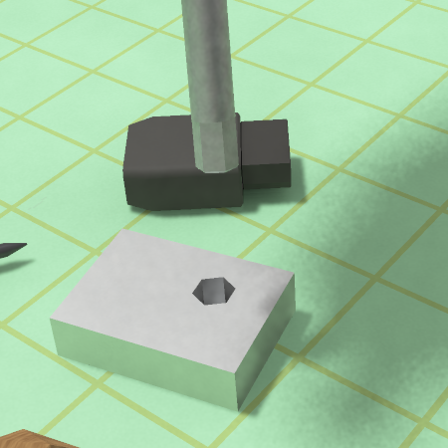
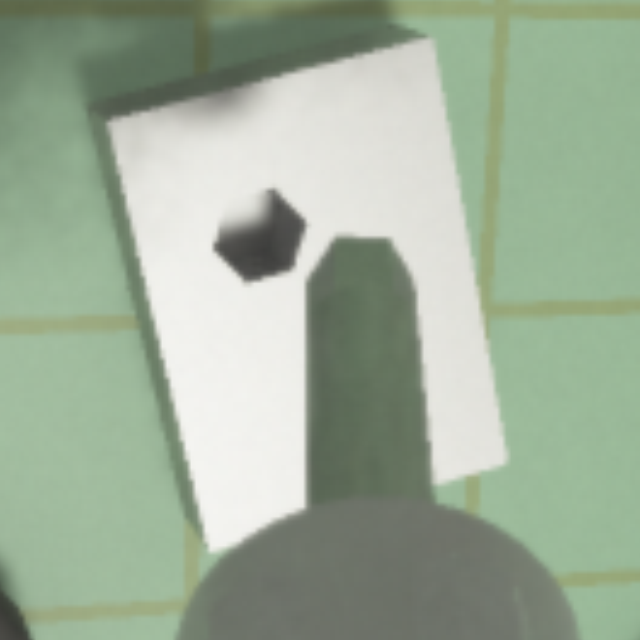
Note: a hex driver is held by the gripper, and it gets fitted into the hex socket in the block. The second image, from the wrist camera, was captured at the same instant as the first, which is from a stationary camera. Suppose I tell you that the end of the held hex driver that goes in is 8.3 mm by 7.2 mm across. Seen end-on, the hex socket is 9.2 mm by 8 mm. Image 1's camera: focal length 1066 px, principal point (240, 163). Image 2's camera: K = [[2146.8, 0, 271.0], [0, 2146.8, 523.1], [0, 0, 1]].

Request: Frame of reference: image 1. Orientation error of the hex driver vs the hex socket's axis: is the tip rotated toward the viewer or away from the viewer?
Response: toward

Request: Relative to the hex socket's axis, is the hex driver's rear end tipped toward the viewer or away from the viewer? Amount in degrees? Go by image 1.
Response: 20° away

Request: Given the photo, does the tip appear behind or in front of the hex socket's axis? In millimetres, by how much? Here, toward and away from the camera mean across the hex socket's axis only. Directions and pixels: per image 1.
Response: 1.7 mm in front

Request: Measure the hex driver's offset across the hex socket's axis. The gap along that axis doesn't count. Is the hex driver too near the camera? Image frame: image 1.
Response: Yes

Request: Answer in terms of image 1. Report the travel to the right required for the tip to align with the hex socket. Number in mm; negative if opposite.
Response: -2.9

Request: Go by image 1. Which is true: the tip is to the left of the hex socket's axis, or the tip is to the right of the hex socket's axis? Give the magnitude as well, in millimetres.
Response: 2.9 mm right

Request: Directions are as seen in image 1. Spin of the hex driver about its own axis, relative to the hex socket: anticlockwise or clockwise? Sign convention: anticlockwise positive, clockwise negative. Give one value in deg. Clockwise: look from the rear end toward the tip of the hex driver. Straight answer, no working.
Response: -11
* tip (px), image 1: (217, 168)
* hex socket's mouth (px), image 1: (213, 290)
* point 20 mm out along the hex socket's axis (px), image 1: (206, 216)
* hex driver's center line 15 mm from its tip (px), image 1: (211, 91)
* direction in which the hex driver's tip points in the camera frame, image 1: [0.07, 0.96, 0.27]
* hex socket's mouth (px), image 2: (260, 236)
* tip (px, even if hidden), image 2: (360, 276)
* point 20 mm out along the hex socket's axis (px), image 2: (321, 283)
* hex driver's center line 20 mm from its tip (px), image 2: (365, 401)
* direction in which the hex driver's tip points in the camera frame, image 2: [0.02, -0.53, 0.85]
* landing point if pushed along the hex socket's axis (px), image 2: (253, 200)
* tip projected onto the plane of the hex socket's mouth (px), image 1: (228, 295)

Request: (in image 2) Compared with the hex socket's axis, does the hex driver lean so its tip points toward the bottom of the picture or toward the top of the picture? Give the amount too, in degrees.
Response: 13° up

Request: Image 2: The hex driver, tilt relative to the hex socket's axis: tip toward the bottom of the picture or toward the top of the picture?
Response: up
